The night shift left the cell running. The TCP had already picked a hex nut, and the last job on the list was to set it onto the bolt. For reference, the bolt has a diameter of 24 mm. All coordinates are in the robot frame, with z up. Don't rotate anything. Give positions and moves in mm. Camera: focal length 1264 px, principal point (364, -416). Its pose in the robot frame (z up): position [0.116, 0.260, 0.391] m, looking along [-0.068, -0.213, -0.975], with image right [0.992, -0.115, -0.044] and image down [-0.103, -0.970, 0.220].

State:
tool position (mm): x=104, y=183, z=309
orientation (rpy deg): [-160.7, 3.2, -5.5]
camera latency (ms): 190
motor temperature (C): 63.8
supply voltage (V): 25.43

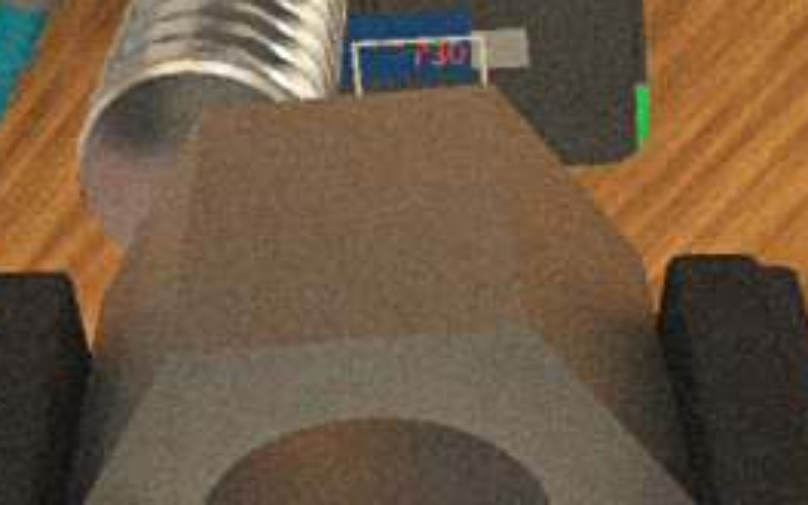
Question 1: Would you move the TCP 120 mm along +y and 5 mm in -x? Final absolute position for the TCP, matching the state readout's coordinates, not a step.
x=99, y=303, z=309
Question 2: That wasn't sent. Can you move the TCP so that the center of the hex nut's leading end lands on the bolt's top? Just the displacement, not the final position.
x=-16, y=2, z=-11
